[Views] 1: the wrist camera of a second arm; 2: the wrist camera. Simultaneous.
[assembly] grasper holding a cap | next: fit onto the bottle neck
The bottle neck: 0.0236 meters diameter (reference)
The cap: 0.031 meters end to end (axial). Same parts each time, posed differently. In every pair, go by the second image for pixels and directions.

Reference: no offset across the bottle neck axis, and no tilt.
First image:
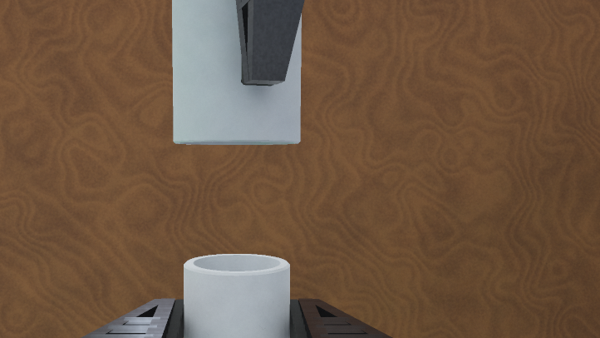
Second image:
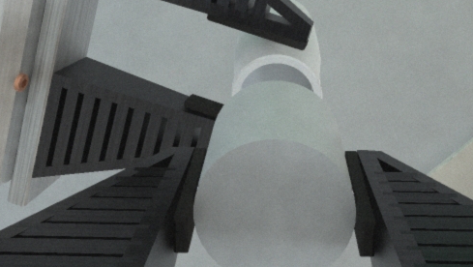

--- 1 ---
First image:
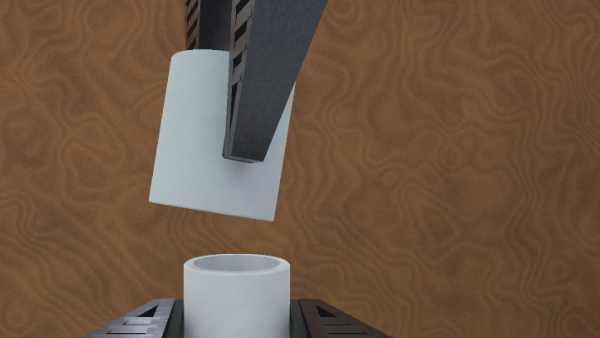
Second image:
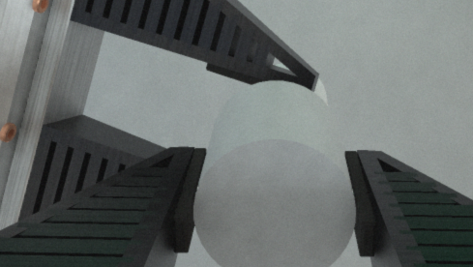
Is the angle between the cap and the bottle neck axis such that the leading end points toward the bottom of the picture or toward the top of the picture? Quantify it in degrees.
10 deg up
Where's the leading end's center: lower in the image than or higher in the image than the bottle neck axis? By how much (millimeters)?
5.6 mm higher
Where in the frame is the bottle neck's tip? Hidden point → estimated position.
(276, 153)
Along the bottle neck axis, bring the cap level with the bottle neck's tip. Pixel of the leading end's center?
(278, 129)

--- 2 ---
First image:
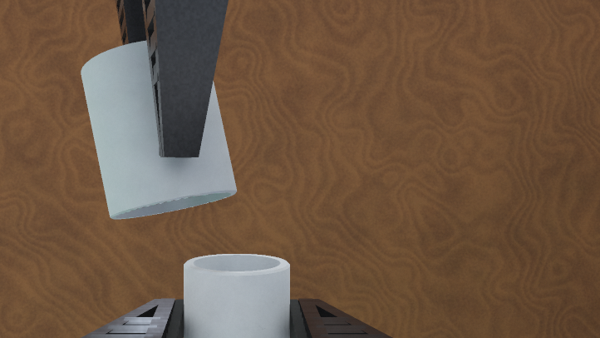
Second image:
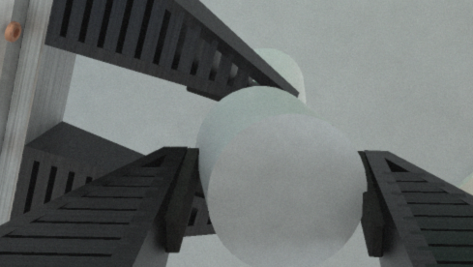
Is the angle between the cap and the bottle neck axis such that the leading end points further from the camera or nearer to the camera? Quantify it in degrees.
10 deg further
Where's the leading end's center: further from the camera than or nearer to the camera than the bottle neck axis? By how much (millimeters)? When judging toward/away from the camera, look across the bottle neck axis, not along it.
13.7 mm nearer
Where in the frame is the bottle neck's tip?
(258, 179)
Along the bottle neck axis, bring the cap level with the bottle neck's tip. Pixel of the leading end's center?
(260, 126)

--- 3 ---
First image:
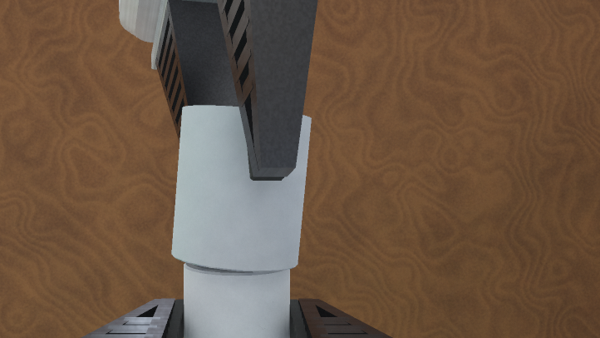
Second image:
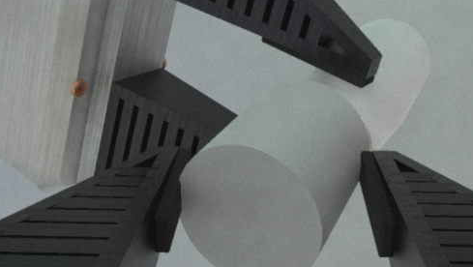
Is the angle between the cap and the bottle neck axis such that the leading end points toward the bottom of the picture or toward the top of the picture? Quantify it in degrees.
5 deg up
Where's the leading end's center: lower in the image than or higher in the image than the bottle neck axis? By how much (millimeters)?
1.1 mm higher
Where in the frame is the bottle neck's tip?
(317, 143)
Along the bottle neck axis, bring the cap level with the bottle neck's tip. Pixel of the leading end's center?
(309, 137)

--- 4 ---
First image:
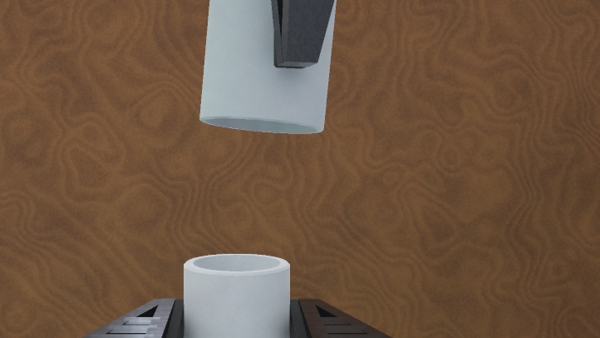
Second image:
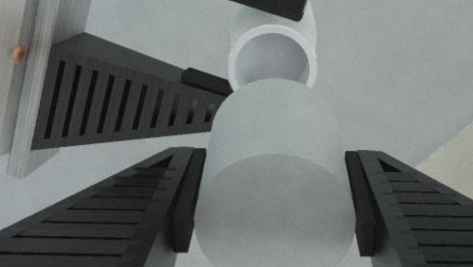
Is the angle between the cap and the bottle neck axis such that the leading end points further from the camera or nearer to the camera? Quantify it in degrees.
5 deg nearer
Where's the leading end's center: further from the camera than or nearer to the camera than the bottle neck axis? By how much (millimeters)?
5.9 mm further
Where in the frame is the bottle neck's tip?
(272, 69)
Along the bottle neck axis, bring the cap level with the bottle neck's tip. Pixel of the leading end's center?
(276, 91)

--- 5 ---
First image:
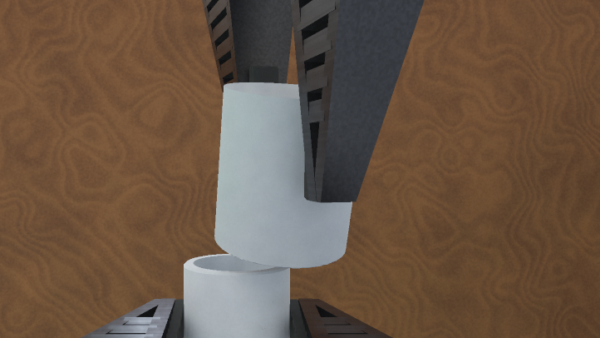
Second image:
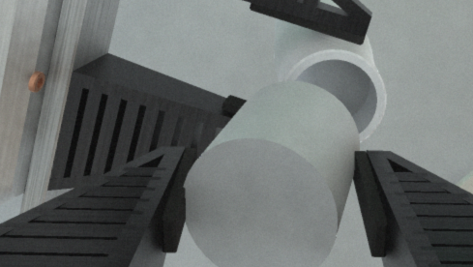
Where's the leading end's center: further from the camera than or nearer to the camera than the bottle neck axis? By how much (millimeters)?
5.7 mm further
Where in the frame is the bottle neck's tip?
(333, 101)
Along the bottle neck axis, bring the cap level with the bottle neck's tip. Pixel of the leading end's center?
(295, 131)
